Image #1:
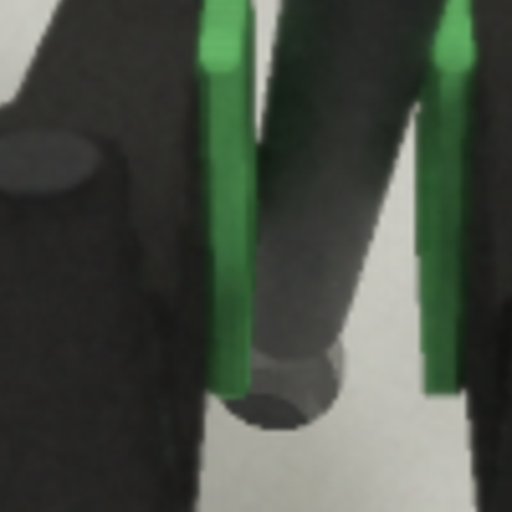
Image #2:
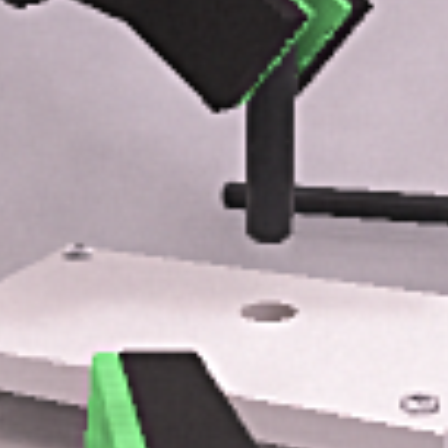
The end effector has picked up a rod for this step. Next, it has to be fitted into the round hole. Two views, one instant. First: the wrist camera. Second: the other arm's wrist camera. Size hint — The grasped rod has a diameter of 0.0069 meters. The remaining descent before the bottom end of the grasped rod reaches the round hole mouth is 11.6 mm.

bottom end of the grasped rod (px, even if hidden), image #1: (289, 310)
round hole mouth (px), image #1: (277, 363)
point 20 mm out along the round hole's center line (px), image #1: (298, 268)
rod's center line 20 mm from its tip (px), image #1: (315, 199)
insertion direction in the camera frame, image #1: [-0.08, 0.38, 0.92]
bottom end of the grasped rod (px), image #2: (269, 240)
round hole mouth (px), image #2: (268, 311)
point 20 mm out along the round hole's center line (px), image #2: (270, 186)
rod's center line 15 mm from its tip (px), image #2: (270, 143)
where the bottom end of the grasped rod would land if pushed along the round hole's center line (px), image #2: (268, 311)
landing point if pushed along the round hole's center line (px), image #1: (277, 363)
